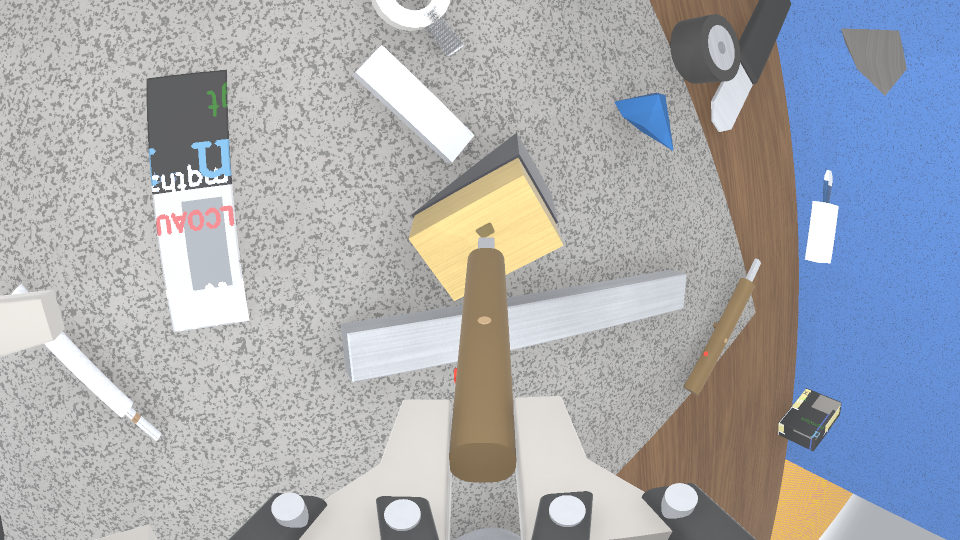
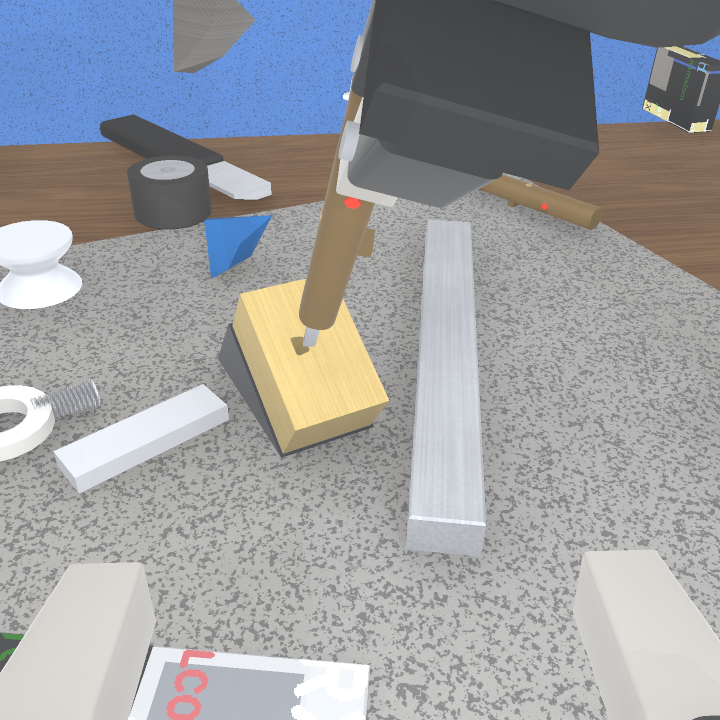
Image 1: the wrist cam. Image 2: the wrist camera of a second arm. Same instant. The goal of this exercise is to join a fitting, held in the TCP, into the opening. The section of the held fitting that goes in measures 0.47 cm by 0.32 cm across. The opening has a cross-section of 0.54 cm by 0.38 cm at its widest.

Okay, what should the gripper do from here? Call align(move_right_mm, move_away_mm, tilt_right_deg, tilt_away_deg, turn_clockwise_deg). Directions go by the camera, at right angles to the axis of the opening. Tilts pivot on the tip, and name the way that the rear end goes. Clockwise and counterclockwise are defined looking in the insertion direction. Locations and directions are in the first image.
align(0.0, -1.7, 2, 4, -30)
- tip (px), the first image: [486, 241]
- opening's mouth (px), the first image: [485, 231]
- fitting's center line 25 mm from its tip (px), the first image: [485, 279]
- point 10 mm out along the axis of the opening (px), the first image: [486, 246]
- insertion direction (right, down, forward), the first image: [-0.02, -0.50, 0.87]
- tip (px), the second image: [310, 339]
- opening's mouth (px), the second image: [300, 344]
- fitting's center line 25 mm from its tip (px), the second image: [323, 290]
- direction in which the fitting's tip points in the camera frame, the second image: [-0.19, 0.42, 0.89]
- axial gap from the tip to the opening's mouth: 3.9 mm
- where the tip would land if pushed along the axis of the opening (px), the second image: [306, 346]
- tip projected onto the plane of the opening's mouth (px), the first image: [486, 236]
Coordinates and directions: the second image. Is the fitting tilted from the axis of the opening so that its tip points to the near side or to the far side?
far side
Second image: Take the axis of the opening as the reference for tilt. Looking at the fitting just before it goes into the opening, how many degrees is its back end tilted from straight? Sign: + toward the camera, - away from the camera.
+3°
